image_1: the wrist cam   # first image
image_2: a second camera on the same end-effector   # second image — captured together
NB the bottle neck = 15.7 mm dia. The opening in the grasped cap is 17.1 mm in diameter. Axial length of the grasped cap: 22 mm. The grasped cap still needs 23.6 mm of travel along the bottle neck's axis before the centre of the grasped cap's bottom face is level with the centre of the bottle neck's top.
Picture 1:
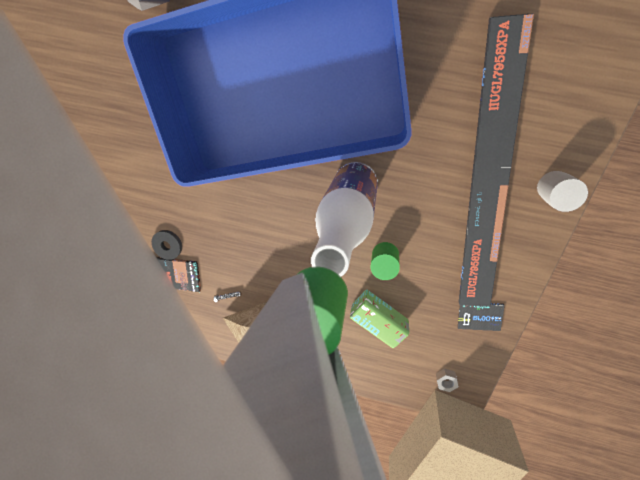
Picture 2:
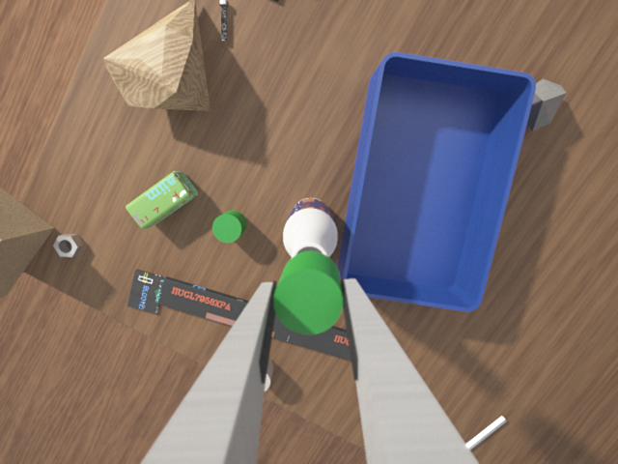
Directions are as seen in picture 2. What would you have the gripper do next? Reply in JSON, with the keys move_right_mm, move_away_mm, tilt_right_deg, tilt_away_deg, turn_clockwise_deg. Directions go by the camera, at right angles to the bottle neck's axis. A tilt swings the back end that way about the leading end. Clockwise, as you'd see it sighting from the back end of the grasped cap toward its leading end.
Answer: {"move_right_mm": -0.6, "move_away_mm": 0.0, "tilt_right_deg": 2, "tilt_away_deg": 0, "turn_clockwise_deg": 0}
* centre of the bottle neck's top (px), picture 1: [329, 262]
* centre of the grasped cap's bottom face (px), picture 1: [319, 291]
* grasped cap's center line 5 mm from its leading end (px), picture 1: [317, 299]
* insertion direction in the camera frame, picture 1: [0.17, -0.40, 0.90]
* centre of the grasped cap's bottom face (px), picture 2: [311, 278]
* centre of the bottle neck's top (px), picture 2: [309, 261]
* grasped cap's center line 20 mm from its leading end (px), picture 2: [308, 299]
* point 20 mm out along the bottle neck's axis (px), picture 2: [309, 275]
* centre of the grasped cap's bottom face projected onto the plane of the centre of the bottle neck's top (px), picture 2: [311, 261]
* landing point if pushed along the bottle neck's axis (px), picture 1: [329, 261]
